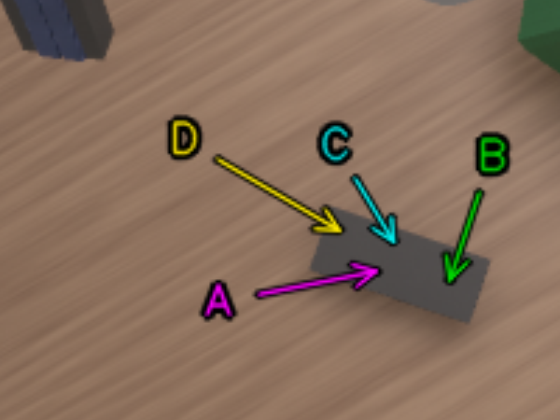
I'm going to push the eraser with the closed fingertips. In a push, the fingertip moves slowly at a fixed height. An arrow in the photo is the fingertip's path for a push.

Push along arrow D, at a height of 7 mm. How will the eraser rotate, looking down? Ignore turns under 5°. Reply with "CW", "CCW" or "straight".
straight
